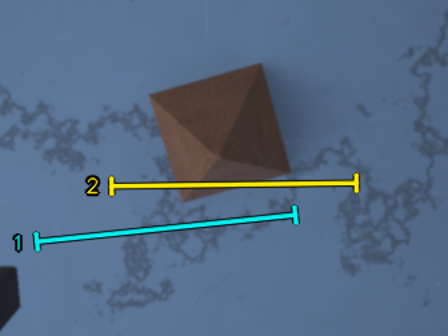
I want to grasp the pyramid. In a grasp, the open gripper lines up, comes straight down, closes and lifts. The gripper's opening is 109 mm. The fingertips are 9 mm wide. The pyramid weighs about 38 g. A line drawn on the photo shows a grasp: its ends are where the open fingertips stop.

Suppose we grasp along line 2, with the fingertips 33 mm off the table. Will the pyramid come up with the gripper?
No
